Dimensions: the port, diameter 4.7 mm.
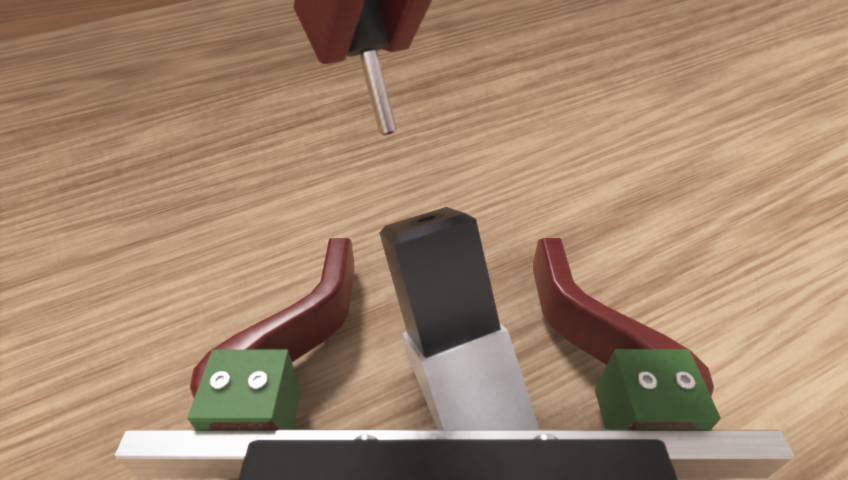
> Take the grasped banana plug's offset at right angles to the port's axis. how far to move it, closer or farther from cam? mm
farther, 2 mm

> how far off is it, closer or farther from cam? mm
closer, 2 mm

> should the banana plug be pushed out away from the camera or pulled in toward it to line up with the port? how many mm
pushed out away from the camera, 2 mm

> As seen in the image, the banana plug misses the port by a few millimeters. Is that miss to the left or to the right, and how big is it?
To the left, 4 mm

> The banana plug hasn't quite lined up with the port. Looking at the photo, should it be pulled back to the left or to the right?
It should be pulled back to the right.
